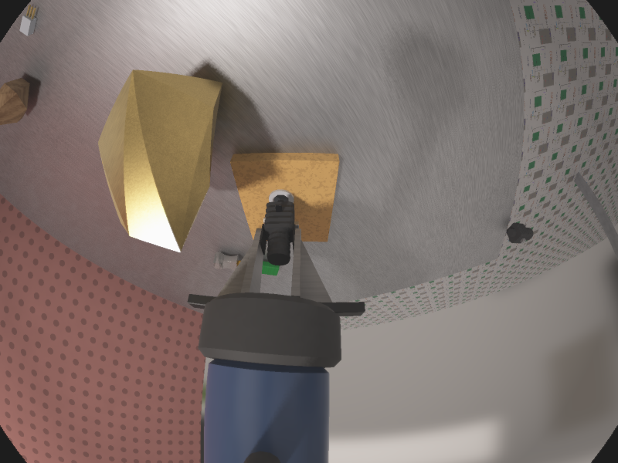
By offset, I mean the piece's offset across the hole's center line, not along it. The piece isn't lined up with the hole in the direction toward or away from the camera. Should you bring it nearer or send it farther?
Nearer

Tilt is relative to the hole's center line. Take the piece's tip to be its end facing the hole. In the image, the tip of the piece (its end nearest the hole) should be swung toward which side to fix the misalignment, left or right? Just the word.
right

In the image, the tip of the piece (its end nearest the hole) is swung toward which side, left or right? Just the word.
left

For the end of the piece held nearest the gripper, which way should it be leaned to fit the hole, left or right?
left
